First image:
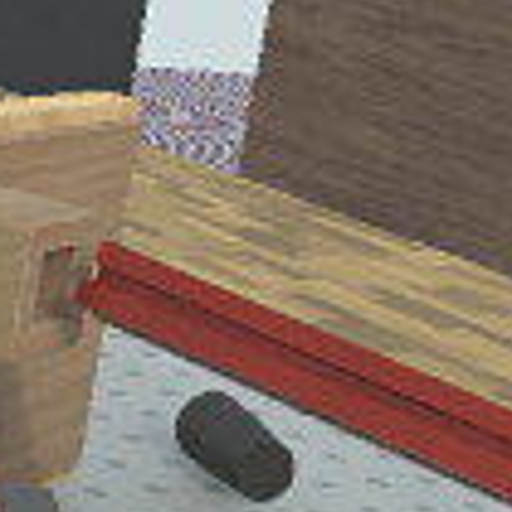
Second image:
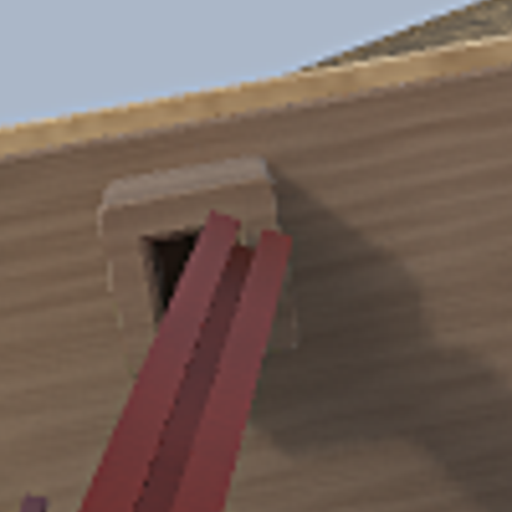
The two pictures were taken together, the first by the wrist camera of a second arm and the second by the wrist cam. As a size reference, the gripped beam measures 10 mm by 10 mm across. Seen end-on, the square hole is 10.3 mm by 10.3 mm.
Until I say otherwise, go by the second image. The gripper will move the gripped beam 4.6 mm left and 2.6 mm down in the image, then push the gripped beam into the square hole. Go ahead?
Not yet. Tilt the gripped beam's tail end 7° right and 6° up in the image, pivoting on its tip. Twist it 28° counterclockwise, as seen from its tail end. Then make that move, and push it straight in.
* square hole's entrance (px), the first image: [57, 288]
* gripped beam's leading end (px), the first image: [102, 280]
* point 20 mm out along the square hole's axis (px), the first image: [181, 325]
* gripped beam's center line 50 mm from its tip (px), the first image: [405, 412]
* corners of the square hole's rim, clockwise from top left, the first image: [45, 258], [80, 250], [68, 317], [33, 327]
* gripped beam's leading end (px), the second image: [239, 263]
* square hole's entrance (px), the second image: [199, 278]
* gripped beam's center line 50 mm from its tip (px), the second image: [188, 411]
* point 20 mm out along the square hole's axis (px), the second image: [200, 312]
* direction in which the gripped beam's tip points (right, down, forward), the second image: [0.10, -0.27, 0.96]
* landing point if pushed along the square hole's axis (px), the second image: [238, 256]
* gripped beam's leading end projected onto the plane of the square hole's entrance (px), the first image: [75, 272]
